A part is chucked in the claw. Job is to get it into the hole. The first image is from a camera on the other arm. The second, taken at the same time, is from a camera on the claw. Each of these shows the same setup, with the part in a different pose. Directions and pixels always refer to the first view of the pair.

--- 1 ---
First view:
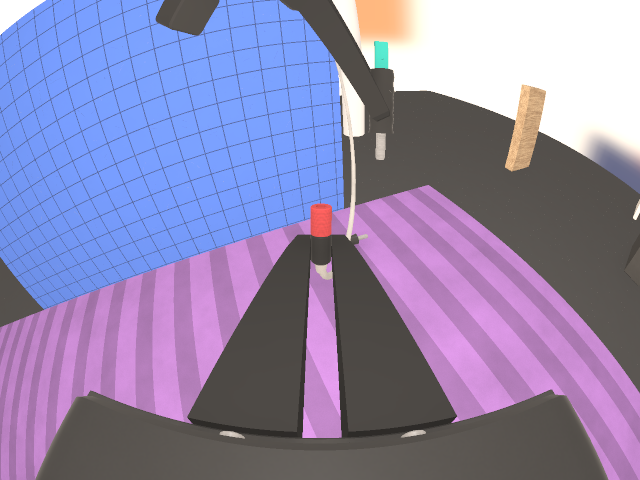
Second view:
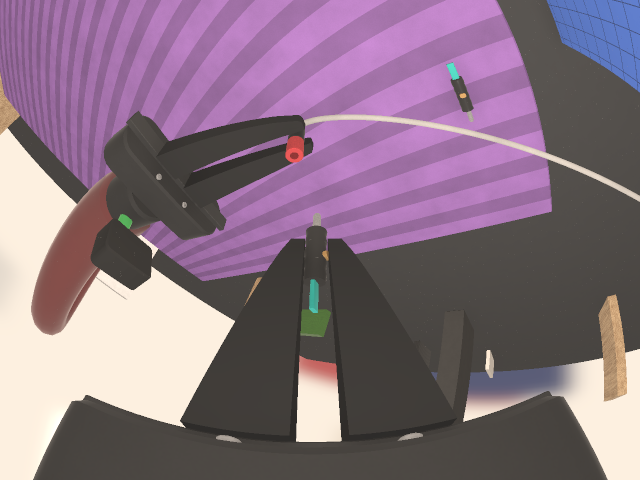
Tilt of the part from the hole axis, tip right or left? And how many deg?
0 degrees
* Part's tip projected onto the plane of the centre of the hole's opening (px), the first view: (377, 204)

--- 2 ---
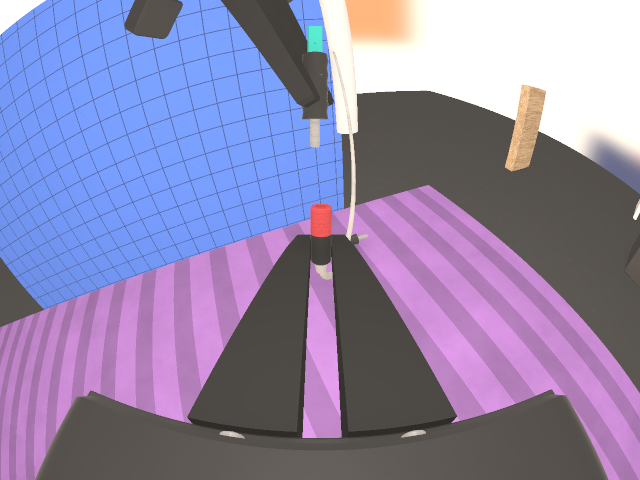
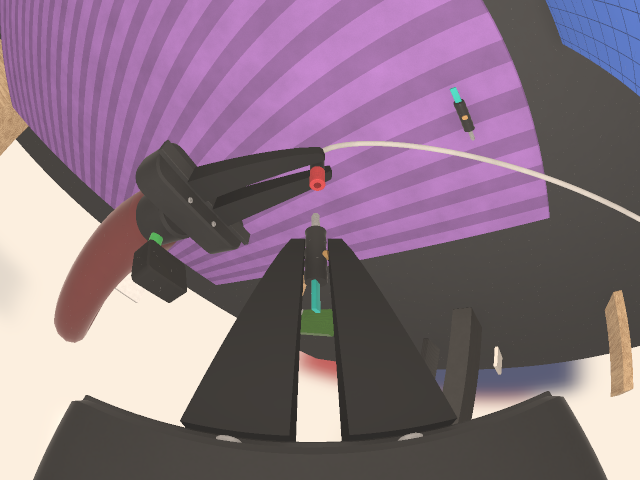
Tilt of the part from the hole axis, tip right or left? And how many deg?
0 degrees
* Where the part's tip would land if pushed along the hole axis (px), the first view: (315, 206)

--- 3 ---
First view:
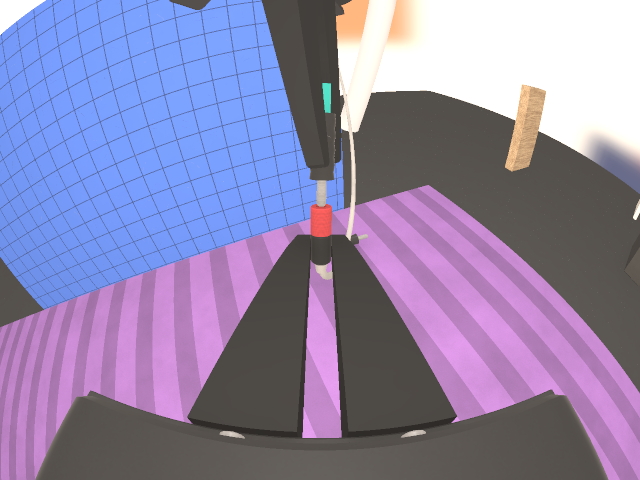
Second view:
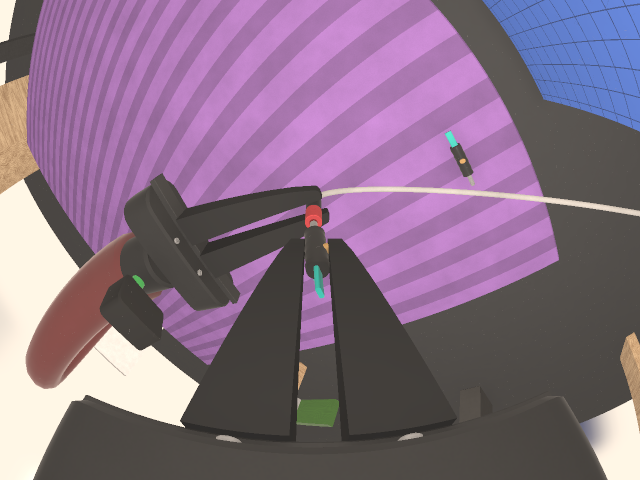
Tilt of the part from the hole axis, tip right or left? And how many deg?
Left, 1 degree
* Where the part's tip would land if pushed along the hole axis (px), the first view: (321, 206)

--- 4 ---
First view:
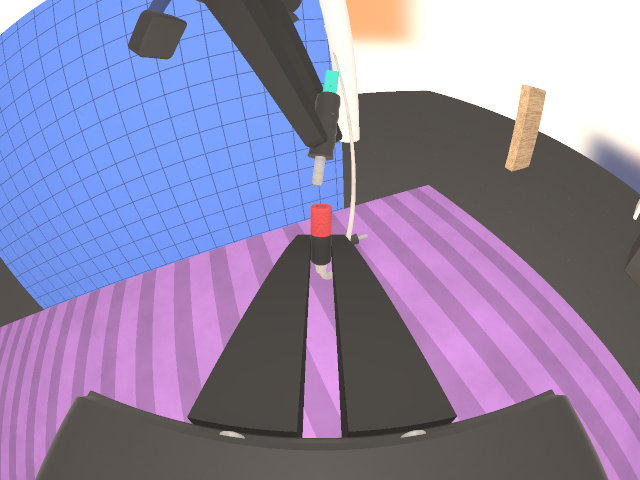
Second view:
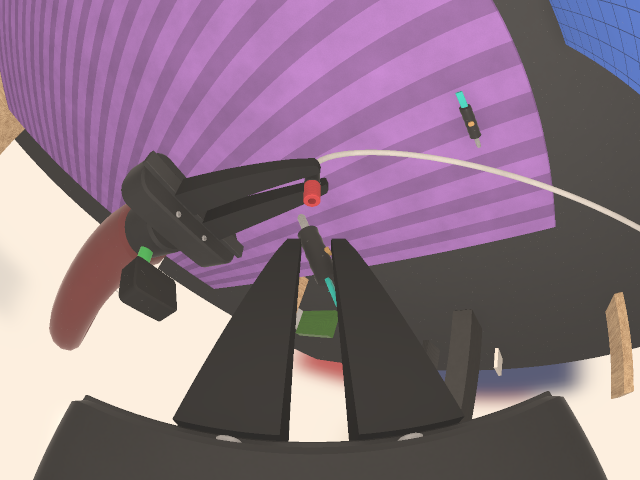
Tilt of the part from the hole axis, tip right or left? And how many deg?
Left, 8 degrees
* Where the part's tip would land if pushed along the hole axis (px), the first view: (316, 209)

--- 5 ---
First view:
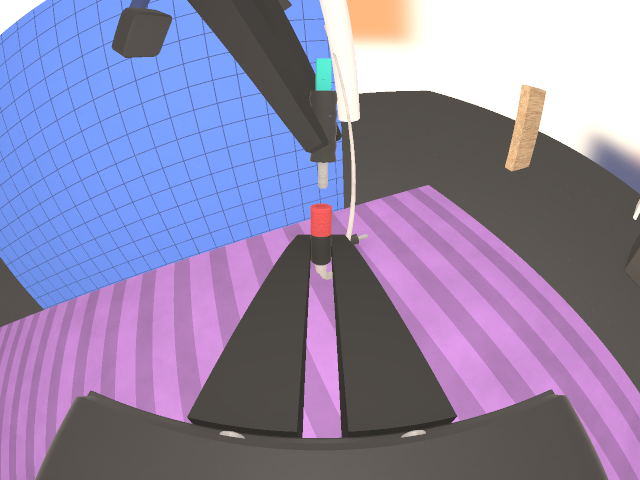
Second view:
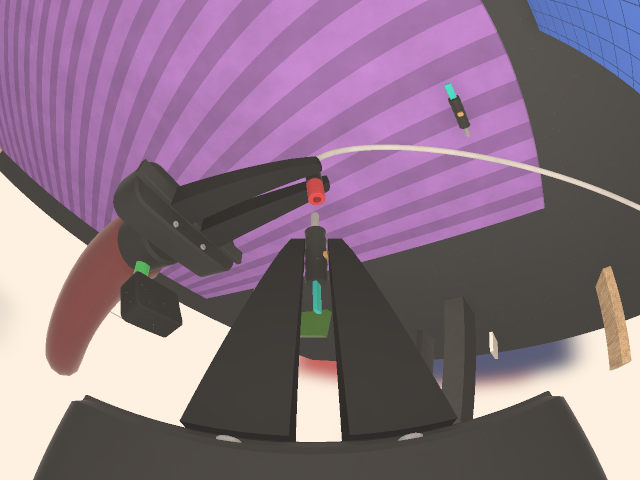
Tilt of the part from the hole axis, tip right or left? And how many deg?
0 degrees
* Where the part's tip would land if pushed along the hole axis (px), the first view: (322, 207)
